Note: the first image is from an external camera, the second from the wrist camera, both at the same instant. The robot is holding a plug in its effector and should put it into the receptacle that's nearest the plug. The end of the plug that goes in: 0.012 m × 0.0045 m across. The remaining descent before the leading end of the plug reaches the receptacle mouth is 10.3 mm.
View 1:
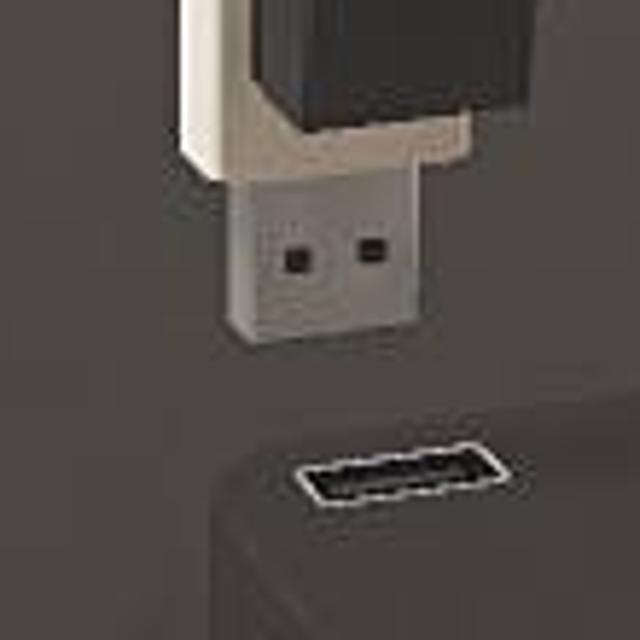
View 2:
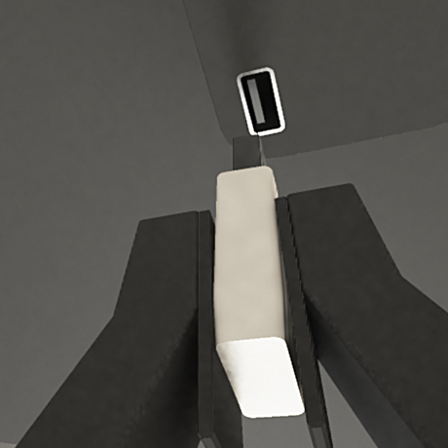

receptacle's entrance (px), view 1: (402, 475)
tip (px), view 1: (324, 325)
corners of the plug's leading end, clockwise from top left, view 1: (229, 325), (396, 303), (418, 325), (250, 347)
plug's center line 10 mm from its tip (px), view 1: (324, 184)
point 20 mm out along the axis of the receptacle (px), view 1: (408, 199)
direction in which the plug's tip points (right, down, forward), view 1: [-0.01, 0.98, 0.19]
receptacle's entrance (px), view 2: (261, 103)
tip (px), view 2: (252, 161)
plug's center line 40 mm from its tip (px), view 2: (262, 378)
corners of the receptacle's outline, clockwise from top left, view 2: (239, 76), (269, 69), (281, 128), (253, 133)
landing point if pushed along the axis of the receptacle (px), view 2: (248, 127)
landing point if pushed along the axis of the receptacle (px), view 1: (321, 466)
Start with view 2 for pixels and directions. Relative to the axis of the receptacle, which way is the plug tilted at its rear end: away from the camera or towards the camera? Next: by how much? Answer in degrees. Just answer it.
0°
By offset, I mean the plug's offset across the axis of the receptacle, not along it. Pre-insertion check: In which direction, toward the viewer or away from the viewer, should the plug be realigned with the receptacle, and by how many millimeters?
Toward the viewer, 4.9 mm
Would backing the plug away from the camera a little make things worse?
Yes
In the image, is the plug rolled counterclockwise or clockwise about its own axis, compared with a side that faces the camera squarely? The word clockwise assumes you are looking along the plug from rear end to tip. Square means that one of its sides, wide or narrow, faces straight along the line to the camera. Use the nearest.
counterclockwise
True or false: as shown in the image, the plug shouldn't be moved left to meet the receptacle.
True
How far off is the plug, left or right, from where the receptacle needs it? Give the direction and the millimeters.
2.8 mm left
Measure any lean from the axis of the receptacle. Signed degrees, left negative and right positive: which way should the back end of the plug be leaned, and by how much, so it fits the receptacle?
+2°
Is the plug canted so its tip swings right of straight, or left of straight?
Right
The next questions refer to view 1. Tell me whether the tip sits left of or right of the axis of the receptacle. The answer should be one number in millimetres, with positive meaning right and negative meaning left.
-5.5
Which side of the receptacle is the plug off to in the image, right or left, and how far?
Left, 5.5 mm
